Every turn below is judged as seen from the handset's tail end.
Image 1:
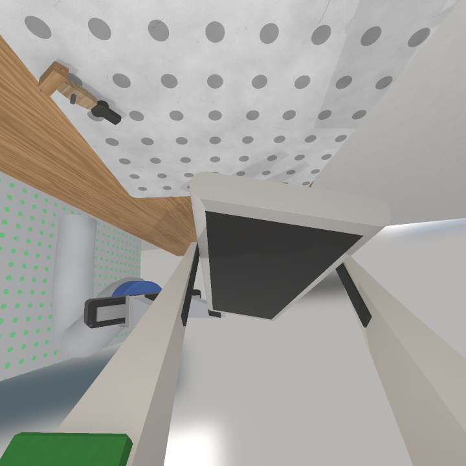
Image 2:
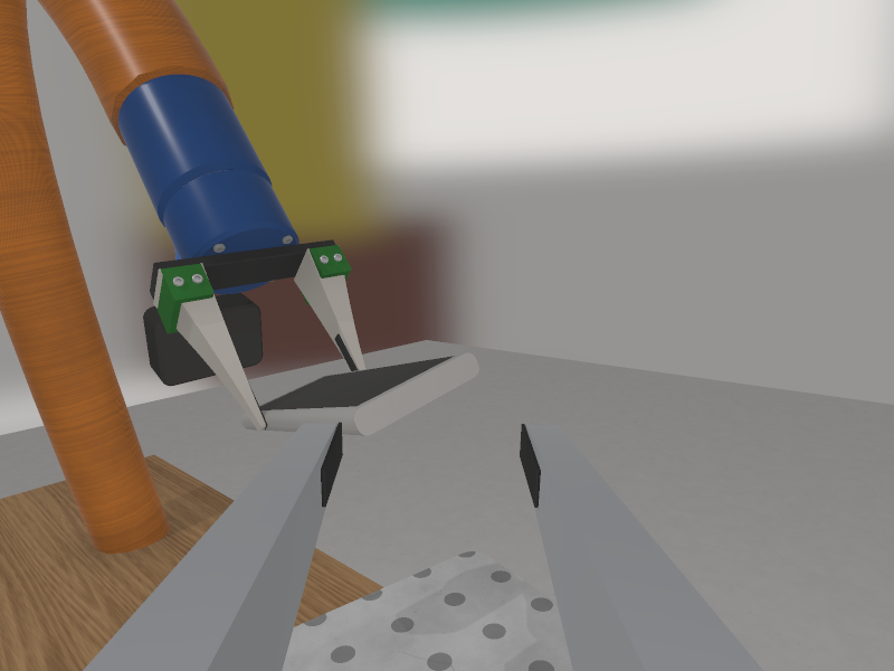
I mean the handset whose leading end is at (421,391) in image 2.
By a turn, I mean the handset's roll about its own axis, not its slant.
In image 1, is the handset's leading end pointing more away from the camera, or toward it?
Away

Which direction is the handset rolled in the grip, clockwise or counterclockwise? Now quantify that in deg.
8 degrees clockwise

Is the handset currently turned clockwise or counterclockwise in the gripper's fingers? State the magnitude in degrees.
8 degrees clockwise
